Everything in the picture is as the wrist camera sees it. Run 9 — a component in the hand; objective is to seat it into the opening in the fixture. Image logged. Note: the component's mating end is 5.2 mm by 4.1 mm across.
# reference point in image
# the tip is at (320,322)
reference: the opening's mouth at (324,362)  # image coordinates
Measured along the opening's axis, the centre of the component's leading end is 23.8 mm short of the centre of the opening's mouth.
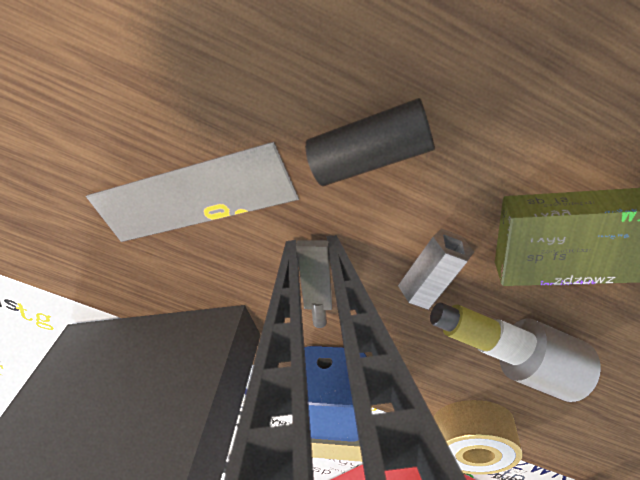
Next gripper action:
It's lined up and straight, so slide it straight in.
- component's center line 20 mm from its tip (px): (316,283)
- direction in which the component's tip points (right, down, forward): [0.07, 0.78, 0.62]
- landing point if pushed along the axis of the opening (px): (324,362)
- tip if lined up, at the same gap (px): (320,323)
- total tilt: 0°
